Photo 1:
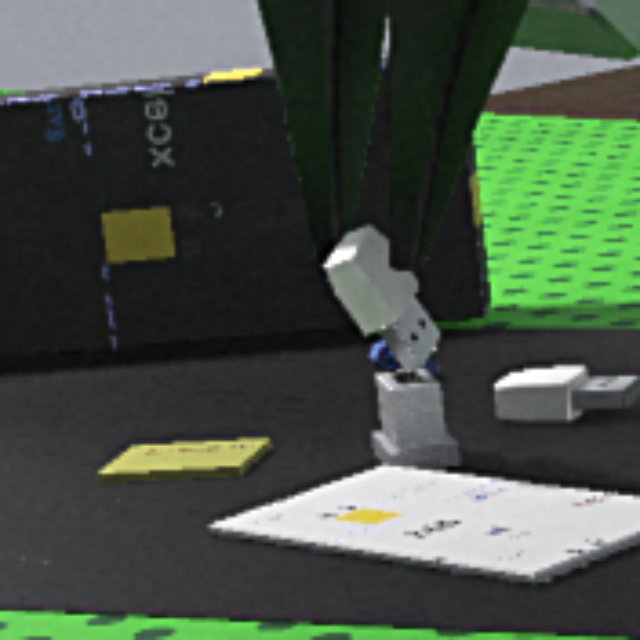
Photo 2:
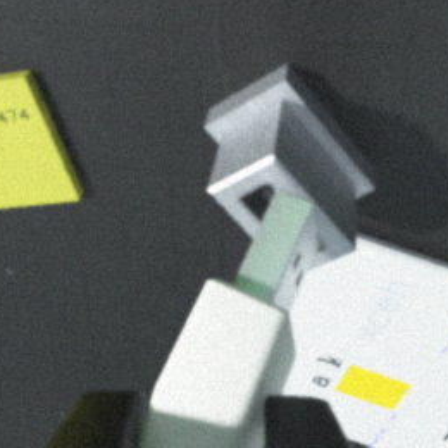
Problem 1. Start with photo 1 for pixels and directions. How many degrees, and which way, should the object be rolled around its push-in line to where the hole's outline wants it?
38° counterclockwise.
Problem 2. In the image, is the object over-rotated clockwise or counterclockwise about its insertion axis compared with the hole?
clockwise
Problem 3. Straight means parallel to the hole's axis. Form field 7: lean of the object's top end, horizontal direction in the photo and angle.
Left, 27°
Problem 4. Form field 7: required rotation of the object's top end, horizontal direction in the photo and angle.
Right, 27°
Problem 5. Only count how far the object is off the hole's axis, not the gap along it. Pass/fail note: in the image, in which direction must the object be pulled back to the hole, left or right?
Left
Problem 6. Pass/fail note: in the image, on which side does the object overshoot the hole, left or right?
Right
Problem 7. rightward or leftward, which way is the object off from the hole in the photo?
rightward
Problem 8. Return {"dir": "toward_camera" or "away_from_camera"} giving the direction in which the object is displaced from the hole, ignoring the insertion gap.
{"dir": "away_from_camera"}
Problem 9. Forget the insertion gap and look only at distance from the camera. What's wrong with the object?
Too far from the camera.
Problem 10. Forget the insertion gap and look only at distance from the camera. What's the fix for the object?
Move it toward the camera.
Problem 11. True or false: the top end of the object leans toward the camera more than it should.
True
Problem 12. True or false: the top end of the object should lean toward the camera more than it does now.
False
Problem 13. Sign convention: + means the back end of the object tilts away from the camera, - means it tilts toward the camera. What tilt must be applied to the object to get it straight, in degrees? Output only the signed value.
+12
